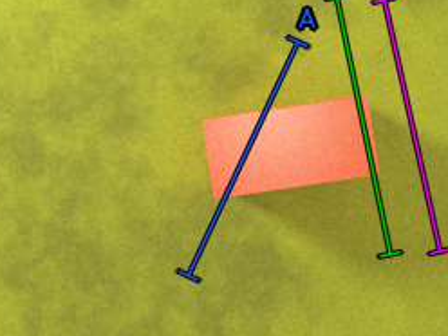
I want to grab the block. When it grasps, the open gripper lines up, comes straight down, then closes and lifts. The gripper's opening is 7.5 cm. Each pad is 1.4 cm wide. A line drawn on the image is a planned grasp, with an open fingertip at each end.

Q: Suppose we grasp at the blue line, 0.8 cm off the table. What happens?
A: It's held firmly, and lifts cleanly.
